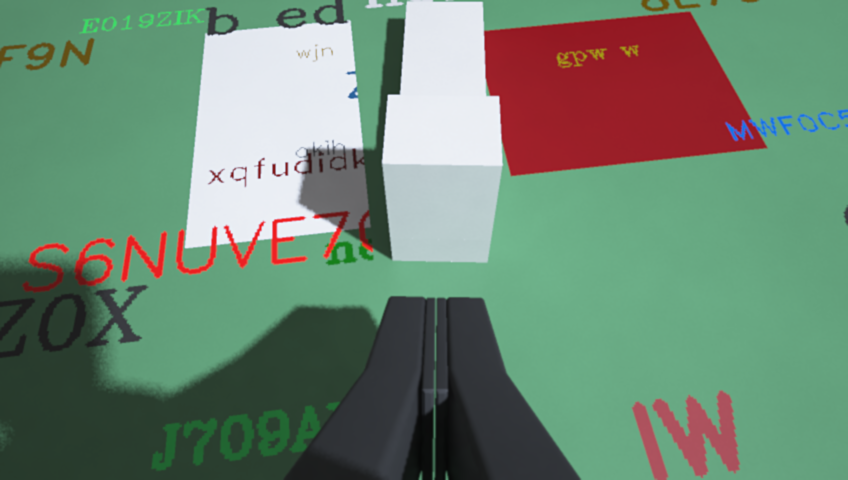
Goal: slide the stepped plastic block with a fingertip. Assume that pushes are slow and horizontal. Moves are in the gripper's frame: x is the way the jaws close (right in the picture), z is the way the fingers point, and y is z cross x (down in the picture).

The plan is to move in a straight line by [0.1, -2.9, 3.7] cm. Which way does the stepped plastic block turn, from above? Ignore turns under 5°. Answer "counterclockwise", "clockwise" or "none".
none
